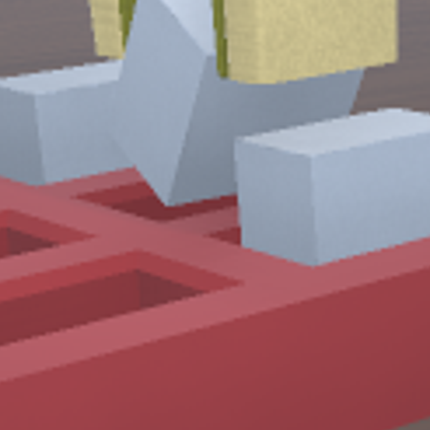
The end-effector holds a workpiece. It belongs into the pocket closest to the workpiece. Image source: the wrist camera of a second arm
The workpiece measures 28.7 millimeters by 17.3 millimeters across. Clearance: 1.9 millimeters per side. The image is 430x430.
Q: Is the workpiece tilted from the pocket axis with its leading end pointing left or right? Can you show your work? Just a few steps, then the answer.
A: Leading end at [219, 154]
10 mm back along its center line: [234, 100]
If it were straight, that would be at [213, 86]
The difference has a component of 19.6 px right
At about 6.9 px/mm, that's 19.6 / 6.9 = 2.8 mm
Its upper end leans asin(2.8 / 10) = 16° that way, so its leading end points left
Answer: left
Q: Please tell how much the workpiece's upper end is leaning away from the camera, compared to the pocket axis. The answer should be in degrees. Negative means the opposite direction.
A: -27
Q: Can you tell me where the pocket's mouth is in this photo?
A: [215, 187]
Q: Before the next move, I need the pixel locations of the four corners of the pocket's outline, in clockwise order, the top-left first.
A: [88, 196], [259, 160], [339, 179], [164, 218]
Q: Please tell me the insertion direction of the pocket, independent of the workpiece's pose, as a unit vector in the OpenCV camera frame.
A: [0.03, 0.92, 0.40]
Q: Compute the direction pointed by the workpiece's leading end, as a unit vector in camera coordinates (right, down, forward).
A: [-0.31, 0.64, 0.70]
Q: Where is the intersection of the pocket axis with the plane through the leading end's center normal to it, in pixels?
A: [211, 143]
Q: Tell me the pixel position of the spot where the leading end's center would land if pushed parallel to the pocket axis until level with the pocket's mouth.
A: [223, 199]
